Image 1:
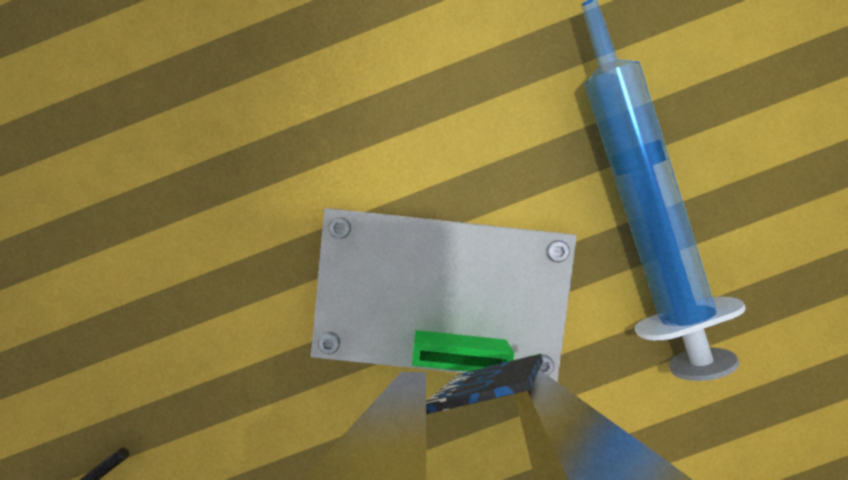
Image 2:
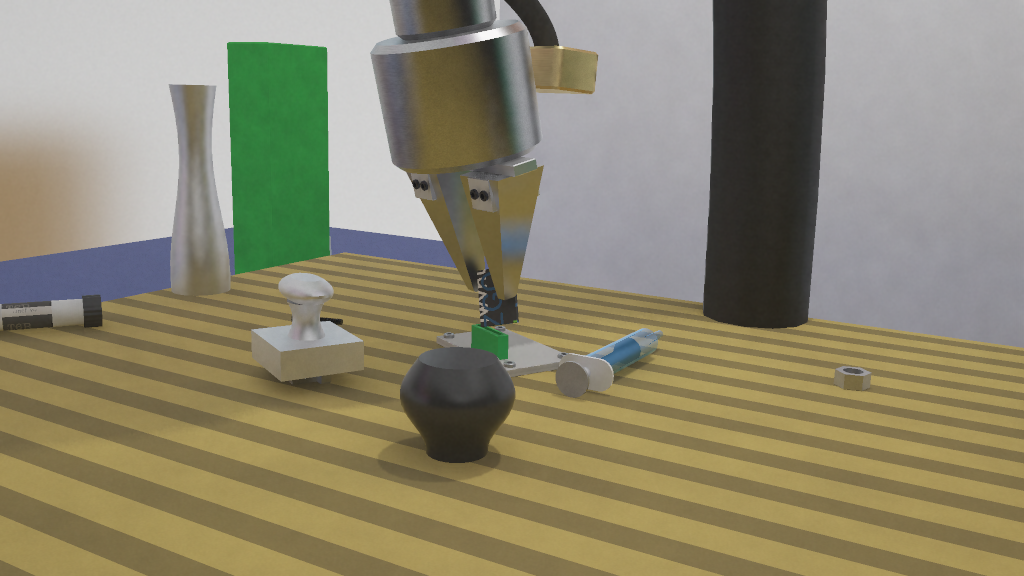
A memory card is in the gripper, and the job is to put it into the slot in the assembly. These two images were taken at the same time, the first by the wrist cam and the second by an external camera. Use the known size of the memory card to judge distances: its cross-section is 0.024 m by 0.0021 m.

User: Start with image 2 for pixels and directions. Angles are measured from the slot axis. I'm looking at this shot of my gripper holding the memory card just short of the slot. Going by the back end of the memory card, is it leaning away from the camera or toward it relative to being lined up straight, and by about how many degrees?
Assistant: Away from the camera, 20°

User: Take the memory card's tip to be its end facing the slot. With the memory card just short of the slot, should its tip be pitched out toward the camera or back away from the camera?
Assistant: Back away from the camera

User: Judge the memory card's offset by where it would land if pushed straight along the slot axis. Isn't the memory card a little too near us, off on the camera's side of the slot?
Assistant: Yes

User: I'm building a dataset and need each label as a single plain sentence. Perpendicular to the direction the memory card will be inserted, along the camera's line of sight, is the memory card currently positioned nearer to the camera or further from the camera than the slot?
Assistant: It is positioned nearer to the camera.

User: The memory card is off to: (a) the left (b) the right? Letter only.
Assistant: b

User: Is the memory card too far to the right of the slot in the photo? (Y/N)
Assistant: Y

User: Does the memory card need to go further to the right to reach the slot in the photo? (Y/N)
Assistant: N

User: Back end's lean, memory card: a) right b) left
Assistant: b
